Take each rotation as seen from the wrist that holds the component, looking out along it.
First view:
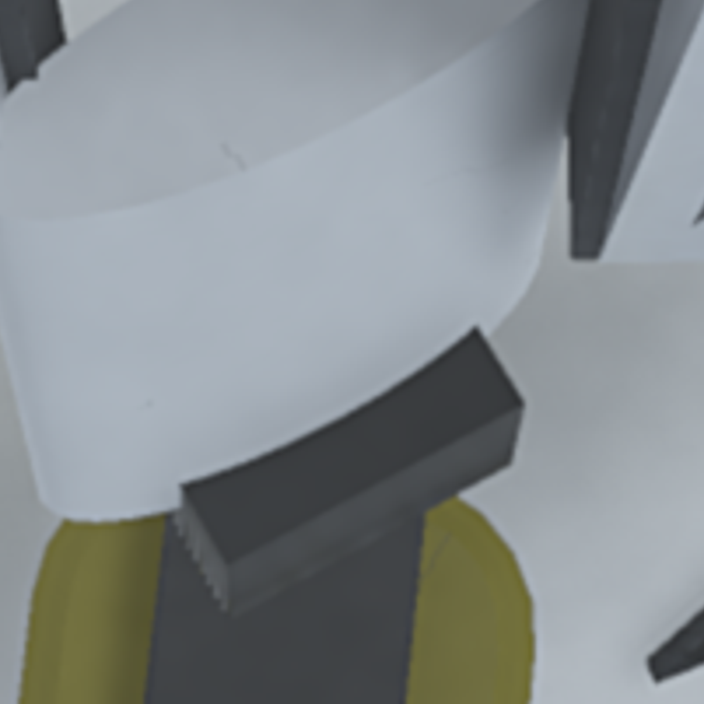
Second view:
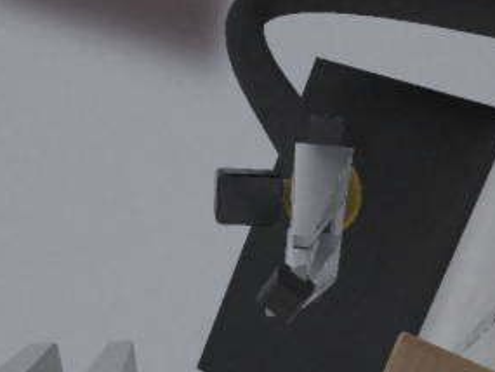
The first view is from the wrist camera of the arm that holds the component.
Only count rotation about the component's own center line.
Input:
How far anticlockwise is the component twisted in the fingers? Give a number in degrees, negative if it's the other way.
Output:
30
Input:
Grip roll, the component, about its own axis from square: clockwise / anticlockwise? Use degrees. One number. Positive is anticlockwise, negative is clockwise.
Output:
30
